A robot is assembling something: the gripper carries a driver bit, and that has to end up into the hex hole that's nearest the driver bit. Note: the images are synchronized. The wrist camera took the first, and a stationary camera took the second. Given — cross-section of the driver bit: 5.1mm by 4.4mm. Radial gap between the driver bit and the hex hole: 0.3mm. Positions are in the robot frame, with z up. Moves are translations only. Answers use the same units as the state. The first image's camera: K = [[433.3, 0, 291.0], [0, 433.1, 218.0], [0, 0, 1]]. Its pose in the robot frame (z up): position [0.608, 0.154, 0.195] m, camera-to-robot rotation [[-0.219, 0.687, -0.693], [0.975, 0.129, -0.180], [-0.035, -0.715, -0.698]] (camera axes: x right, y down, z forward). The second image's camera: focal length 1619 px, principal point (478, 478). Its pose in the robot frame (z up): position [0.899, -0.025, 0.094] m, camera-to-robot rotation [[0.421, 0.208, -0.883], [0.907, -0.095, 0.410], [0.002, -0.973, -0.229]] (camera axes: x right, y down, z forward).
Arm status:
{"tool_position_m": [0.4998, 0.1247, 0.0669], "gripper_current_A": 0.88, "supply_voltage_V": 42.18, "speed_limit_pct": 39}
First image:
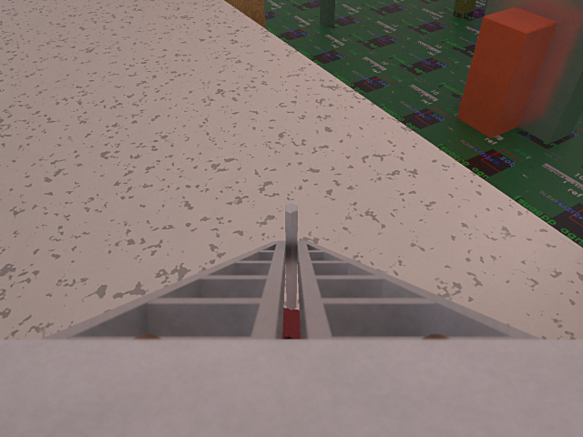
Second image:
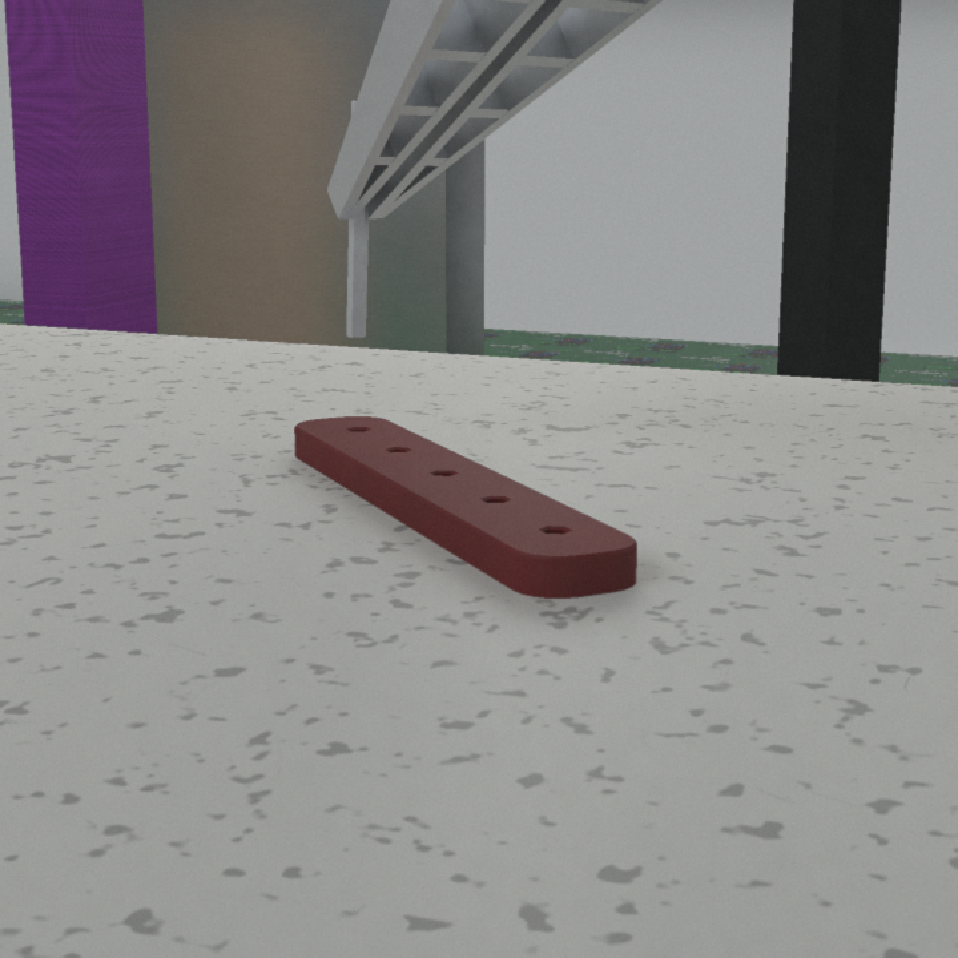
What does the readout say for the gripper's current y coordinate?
0.1247
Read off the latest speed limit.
39%
